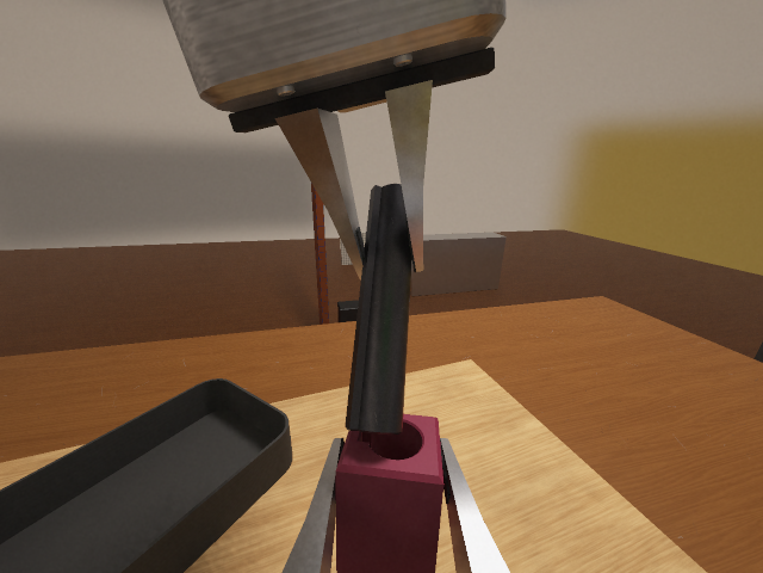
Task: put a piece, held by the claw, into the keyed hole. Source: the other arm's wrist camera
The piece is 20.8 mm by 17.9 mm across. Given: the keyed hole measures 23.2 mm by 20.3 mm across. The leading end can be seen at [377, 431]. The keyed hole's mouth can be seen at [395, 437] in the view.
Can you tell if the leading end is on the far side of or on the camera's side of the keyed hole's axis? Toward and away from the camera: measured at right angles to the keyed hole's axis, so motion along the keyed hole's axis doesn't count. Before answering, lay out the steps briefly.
Leading end at [377, 431], keyed hole at [395, 437]
Gap along the axis ≈ 4.6 mm
Pushed straight in, it lands at [377, 441]
Its miss has a component of 5.8 px towards the camera
Scale that way ≈ 1.96 px/mm
Offset = 5.8 / 1.96 = 3.0 mm
So: Camera's side

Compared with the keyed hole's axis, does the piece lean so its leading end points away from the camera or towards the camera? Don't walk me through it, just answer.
Towards

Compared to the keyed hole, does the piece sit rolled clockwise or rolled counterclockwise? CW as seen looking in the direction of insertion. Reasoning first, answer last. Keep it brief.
Across its leading end, its midline runs from [352, 430] to [400, 431]
Matched to the keyed hole, that would run from [351, 428] to [404, 433]
So it's rolled about 31° counterclockwise
So: Counterclockwise

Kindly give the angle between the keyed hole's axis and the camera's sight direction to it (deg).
50

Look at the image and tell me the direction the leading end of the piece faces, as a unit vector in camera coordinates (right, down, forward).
[-0.08, 0.95, -0.31]

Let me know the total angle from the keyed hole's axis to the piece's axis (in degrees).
33
